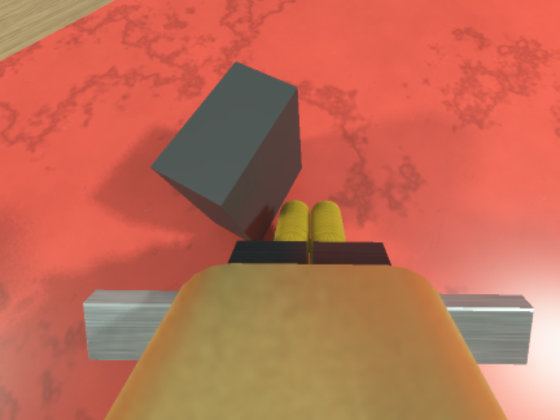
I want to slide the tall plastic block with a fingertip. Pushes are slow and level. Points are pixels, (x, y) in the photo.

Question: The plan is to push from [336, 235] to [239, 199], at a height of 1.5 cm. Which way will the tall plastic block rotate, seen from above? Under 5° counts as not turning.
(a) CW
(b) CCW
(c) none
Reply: a
